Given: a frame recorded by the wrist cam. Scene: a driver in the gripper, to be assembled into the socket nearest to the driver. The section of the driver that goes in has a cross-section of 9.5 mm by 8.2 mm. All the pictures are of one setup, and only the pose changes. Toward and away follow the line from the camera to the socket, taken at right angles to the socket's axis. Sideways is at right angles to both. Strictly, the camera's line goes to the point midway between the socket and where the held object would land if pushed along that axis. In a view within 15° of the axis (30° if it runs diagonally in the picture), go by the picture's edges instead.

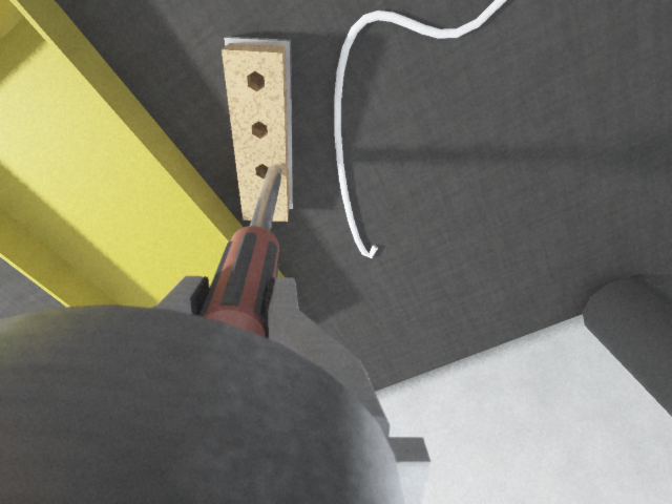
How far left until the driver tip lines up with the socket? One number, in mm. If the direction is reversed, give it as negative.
7
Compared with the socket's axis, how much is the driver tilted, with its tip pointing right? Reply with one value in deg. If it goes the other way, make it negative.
1
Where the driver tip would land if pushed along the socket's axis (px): (275, 169)
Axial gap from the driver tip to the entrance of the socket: 3 mm

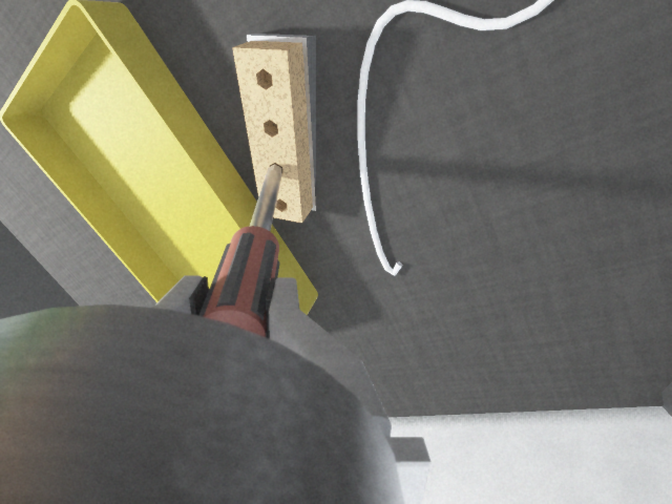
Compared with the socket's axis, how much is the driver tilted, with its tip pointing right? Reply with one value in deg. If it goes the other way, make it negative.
-11
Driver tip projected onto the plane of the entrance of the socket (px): (276, 170)
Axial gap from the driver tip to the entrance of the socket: 2 mm

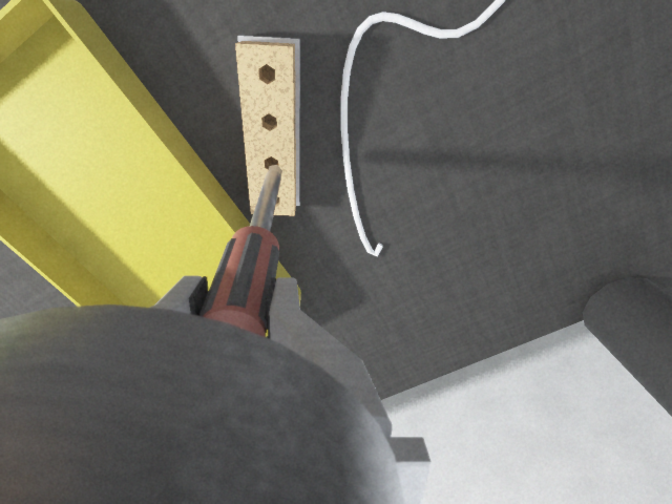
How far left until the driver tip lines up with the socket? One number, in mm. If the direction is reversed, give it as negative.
3
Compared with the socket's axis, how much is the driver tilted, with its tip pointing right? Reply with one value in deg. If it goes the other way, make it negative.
0
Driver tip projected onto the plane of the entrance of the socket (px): (277, 164)
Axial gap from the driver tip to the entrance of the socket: 11 mm

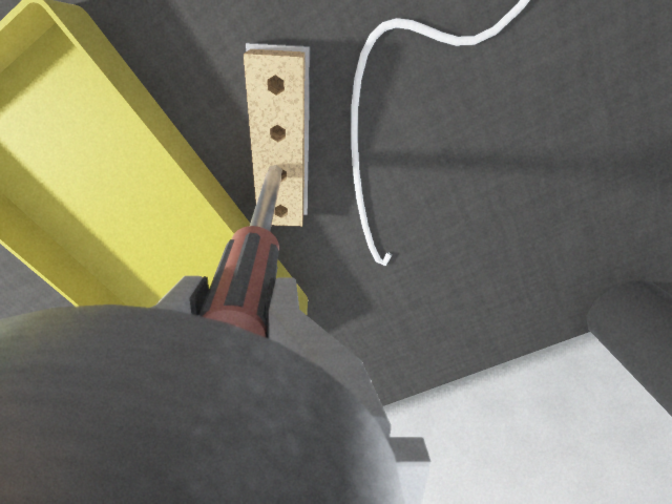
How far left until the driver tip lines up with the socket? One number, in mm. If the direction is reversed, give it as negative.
-3
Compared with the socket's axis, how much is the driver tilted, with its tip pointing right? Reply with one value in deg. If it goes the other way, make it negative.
-1
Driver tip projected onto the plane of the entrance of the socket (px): (275, 170)
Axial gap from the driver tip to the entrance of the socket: 2 mm

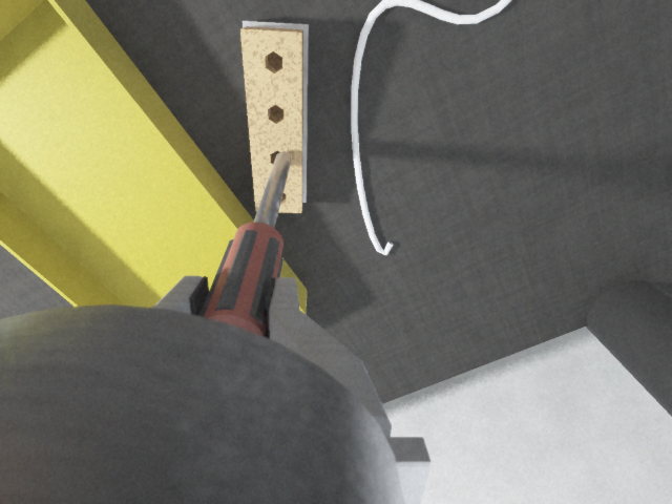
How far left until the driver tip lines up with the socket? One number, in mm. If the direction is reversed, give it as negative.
3
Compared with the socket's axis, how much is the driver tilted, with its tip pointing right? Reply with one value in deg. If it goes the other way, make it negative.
1
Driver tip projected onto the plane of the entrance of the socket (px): (284, 157)
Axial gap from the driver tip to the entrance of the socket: 1 mm

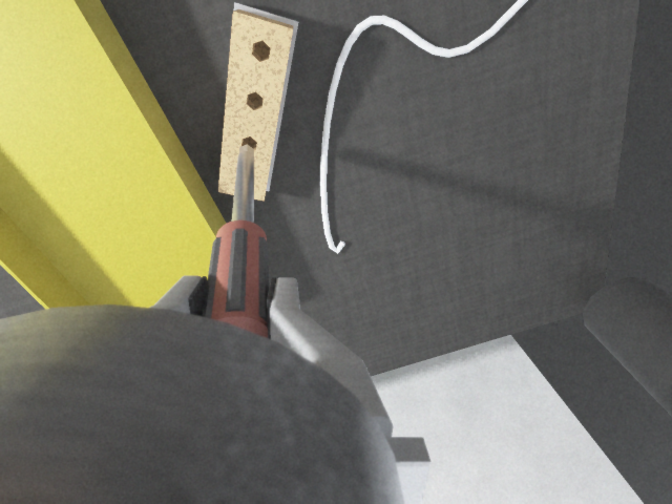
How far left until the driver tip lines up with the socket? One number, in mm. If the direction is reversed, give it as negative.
0
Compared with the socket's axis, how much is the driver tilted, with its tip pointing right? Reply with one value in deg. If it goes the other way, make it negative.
-6
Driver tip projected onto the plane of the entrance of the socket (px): (248, 144)
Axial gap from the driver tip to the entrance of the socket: 12 mm

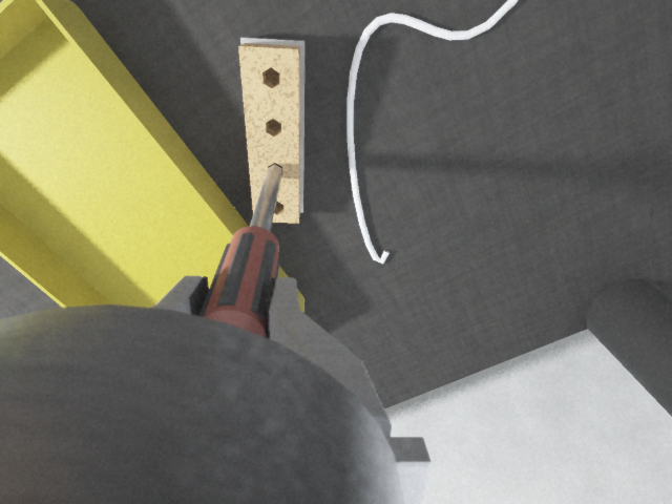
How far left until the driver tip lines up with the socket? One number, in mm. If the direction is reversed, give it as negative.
0
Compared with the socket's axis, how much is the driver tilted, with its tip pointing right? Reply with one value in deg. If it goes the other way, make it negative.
0
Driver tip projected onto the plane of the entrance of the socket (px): (275, 170)
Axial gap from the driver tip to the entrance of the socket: 1 mm

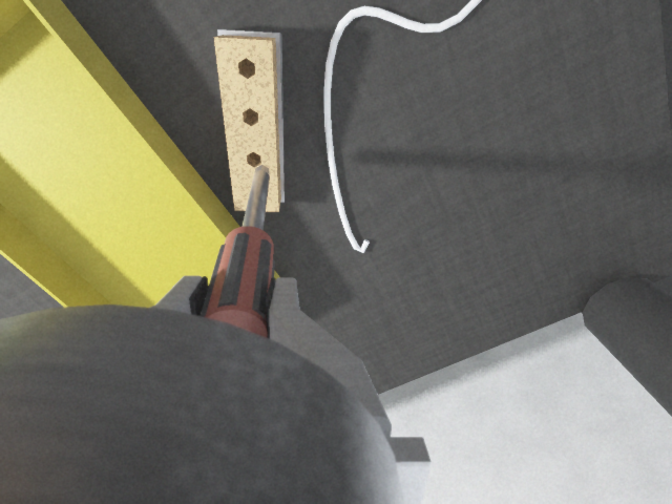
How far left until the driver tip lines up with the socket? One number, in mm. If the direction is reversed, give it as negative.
7
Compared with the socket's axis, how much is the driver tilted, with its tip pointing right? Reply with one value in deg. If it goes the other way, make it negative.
-3
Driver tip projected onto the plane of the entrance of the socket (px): (265, 164)
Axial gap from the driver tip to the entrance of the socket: 12 mm
